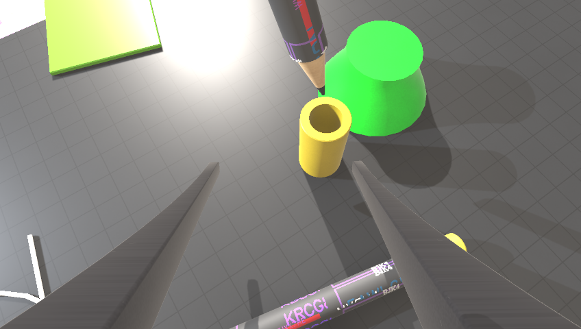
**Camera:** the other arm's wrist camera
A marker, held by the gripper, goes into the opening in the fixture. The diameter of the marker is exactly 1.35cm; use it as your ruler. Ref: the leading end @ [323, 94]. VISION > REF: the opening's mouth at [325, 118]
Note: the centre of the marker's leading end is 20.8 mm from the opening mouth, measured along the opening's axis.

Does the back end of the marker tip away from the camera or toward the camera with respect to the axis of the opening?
away

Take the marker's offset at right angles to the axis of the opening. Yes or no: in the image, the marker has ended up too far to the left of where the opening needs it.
Yes

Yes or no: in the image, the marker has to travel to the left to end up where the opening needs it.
No

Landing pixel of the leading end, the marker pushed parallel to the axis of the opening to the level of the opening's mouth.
[320, 120]

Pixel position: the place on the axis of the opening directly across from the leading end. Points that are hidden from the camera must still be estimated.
[330, 91]

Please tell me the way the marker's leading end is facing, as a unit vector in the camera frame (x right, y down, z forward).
[0.29, 0.49, 0.82]

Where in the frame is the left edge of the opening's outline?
[309, 116]

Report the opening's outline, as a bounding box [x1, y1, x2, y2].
[309, 104, 342, 133]

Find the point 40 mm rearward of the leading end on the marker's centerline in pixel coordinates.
[295, 8]

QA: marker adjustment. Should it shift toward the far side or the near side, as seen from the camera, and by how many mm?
Far side, 1.7 mm

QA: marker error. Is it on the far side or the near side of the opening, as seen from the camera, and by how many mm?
Near side, 1.7 mm

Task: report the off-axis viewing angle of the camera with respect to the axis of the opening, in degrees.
31°

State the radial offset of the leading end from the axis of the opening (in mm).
3.0 mm
